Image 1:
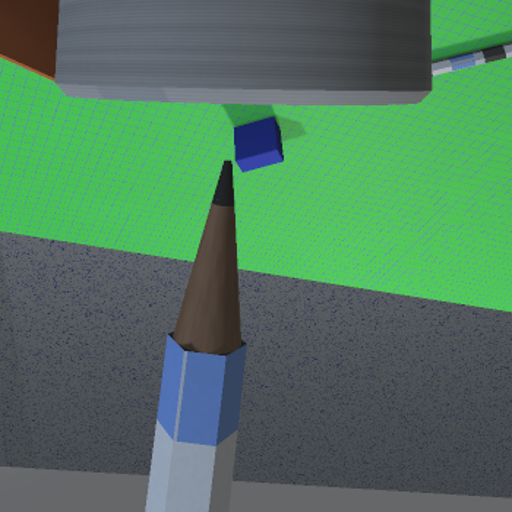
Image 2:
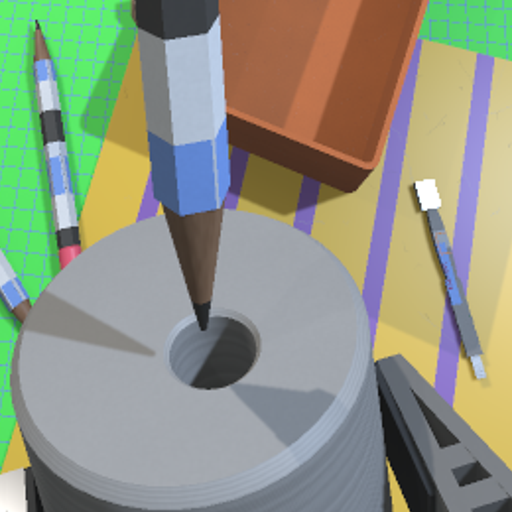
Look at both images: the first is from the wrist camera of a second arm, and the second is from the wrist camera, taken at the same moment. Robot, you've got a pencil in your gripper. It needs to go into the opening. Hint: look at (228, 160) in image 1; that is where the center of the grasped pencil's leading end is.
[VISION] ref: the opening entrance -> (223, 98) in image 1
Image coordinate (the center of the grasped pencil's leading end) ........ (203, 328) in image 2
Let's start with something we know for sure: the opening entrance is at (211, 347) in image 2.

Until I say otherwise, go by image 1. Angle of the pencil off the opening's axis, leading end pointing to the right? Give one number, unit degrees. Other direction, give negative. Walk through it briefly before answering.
Leading end at (228, 160)
30 mm back along its center line: (200, 397)
If it were straight, that would be at (222, 398)
The difference has a component of 22.2 px to the left
At about 7.74 px/mm, that's 22.2 / 7.74 = 2.9 mm
Its rear end leans asin(2.9 / 30) = 6° that way, so its leading end points to the right
Answer: 6
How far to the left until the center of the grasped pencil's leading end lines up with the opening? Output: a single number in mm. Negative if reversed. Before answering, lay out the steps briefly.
Leading end at (228, 160), opening at (223, 98)
Gap along the axis ≈ 8.1 mm
Pushed straight in, it lands at (229, 99)
Its miss has a component of 6.1 px to the right
Scale that way ≈ 7.12 px/mm
Offset = 6.1 / 7.12 = 0.9 mm
Answer: 0.9
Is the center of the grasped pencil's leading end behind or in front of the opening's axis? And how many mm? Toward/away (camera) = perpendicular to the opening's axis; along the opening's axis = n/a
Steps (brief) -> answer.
Image 1: leading end at (228, 160), opening at (223, 98)
Image 2: leading end at (203, 328), opening at (211, 347)
Let g be the gap along the axis, d the offset away from image 1's camera, and s the offset to the right in image 1
s ≈ 0.9 mm
In image 1 it looks 8.3 mm out along the axis: 1.0 g - 0.03 d = 8.3
In image 2 it looks 2.5 mm out along the axis: 0.7 g + 0.72 d - 0.04 s = 2.5
Solving: g = 8.2 mm, d = -4.4 mm
Answer: 4.4 mm in front
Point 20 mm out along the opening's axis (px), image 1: (219, 243)
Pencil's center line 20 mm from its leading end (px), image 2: (193, 208)
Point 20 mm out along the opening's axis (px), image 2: (189, 238)
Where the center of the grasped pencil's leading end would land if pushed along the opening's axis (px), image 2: (212, 372)
